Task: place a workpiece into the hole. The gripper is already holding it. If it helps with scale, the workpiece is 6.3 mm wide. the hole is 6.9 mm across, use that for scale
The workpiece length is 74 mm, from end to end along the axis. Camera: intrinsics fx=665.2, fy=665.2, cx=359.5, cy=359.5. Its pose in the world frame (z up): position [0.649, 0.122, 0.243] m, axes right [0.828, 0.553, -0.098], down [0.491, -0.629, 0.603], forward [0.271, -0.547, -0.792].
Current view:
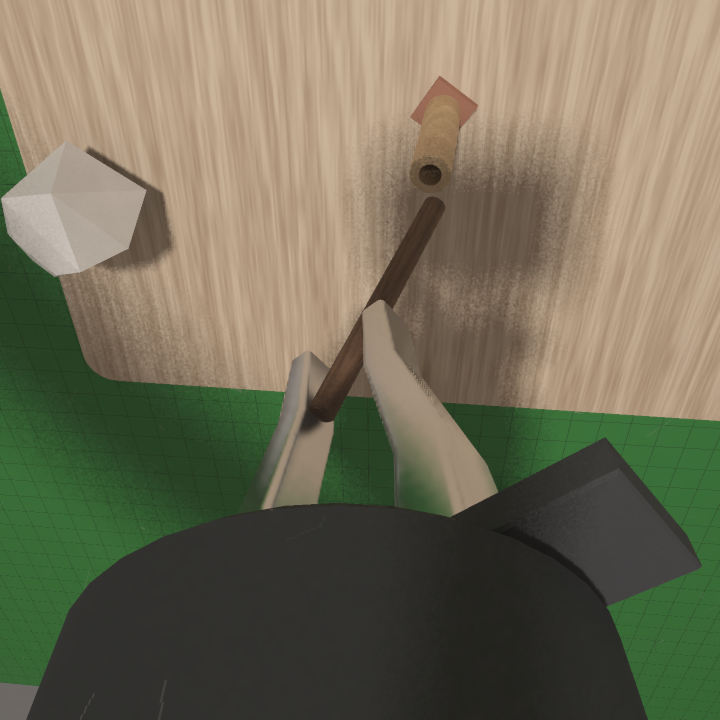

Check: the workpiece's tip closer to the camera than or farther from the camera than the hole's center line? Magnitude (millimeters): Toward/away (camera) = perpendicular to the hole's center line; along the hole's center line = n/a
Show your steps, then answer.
Leading end at [435, 204], hole at [430, 175]
Gap along the axis ≈ 15.5 mm
Pushed straight in, it lands at [440, 177]
Its miss has a component of 0.1 px farther from the camera
Scale that way ≈ 3.08 px/mm
Offset = 0.1 / 3.08 = 0.0 mm
=> 0.0 mm

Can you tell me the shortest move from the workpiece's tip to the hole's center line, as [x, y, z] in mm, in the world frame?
[-2.8, -1.4, -0.2]

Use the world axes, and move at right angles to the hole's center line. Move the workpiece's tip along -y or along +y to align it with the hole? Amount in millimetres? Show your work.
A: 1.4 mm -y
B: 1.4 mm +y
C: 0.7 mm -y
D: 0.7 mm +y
Move right ≈ -3.1 mm, along [0.89, 0.45, 0.07]
Move farther from the camera ≈ 0.0 mm, along [0.46, -0.88, -0.13]
y: -3.1 × 0.45 + 0.0 × -0.88 = -1.4 mm
=> A

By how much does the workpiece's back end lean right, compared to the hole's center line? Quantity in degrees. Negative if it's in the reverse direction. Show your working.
Leading end at [435, 204]
50 mm back along its center line: [364, 335]
If it were straight, that would be at [414, 318]
The difference has a component of 47.1 px left
At about 4.26 px/mm, that's 47.1 / 4.26 = 11.1 mm
Its back end leans asin(11.1 / 50) = 13° that way, so its leading end points right
=> -13

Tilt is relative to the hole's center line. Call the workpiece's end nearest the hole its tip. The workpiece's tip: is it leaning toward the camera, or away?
toward

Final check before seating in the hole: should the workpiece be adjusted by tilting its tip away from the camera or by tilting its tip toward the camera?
It should be adjusted by tilting its tip 12° away from the camera.

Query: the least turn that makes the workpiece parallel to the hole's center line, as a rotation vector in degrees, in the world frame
[-16, 6, 1]

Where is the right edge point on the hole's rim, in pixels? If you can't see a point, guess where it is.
[441, 177]

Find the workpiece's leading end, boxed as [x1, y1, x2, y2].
[426, 196, 443, 211]

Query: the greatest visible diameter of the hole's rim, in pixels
23

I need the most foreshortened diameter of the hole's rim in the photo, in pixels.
21

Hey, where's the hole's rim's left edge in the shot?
[418, 173]

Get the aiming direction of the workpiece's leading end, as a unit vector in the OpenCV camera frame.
[0.40, -0.75, 0.52]

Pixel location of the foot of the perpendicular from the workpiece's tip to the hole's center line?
[424, 202]

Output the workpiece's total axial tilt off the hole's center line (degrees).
17
